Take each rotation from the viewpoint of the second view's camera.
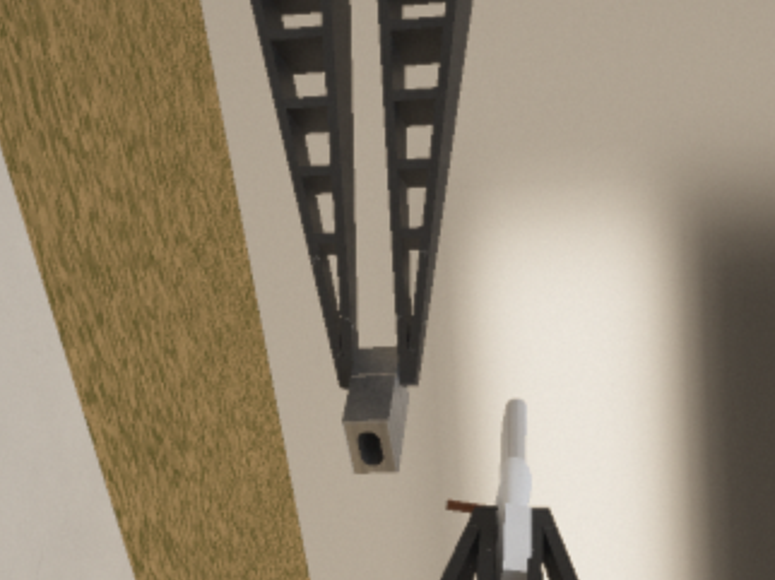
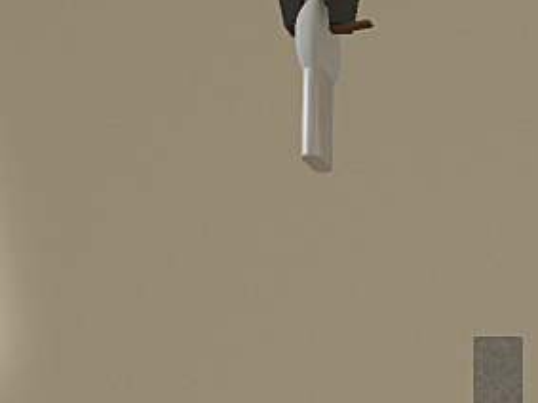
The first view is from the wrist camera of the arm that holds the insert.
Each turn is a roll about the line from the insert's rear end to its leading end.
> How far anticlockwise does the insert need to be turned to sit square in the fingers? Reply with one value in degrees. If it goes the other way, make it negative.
-10
